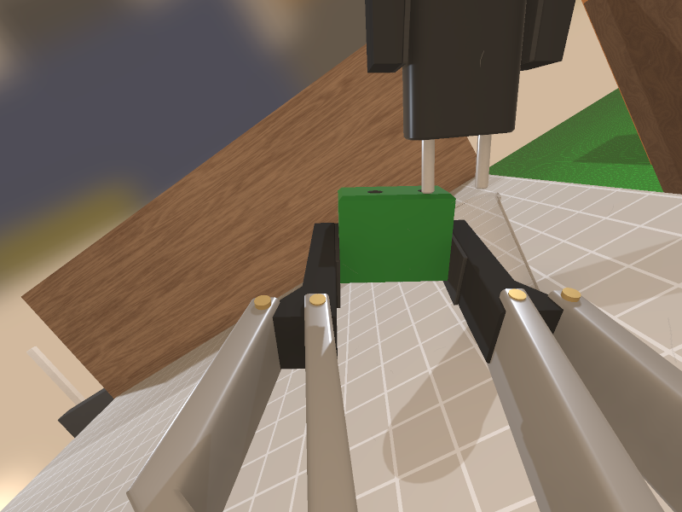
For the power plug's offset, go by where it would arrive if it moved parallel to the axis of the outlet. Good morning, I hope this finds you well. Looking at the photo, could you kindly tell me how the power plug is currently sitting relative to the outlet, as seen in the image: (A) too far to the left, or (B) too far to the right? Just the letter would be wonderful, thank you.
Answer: B
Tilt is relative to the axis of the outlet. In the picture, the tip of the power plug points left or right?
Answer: right
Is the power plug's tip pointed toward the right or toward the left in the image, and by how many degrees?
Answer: Toward the right, 4°
